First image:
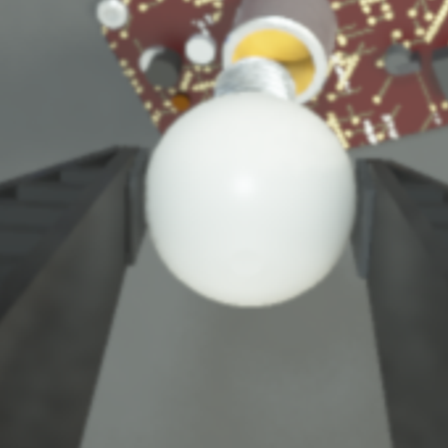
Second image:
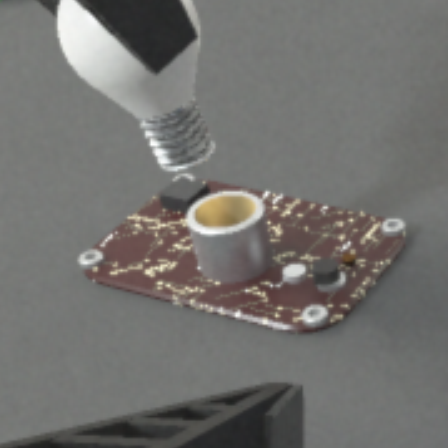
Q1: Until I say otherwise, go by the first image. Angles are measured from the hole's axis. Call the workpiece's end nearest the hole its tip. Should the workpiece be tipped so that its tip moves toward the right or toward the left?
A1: Its tip should move toward the right.
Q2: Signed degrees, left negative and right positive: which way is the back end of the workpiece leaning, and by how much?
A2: +7°
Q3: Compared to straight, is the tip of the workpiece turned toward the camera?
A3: No
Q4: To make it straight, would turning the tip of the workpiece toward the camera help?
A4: Yes
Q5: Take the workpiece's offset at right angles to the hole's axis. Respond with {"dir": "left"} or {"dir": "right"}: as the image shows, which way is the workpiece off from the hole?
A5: {"dir": "left"}
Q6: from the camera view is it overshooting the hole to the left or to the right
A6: to the left
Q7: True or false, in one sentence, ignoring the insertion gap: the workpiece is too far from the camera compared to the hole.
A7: False, it is not too far from the camera.
